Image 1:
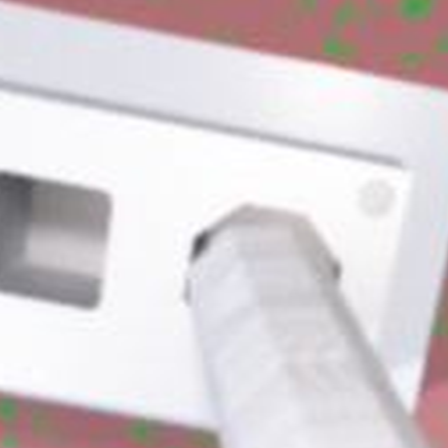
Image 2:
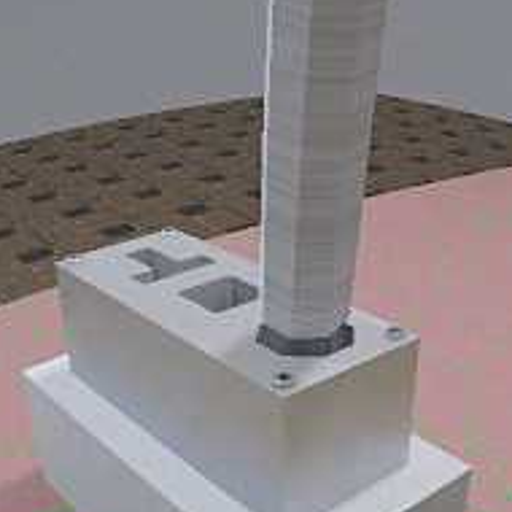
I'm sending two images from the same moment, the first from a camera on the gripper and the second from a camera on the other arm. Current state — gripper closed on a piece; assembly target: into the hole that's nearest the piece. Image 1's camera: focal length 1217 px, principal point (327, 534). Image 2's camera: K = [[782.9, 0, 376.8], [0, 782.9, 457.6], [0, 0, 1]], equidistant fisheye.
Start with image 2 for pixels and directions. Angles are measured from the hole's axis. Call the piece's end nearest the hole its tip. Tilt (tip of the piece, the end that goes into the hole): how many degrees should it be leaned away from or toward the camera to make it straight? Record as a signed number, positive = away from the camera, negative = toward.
-16°

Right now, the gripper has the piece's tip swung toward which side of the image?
Left

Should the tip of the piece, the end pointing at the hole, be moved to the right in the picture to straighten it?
Yes
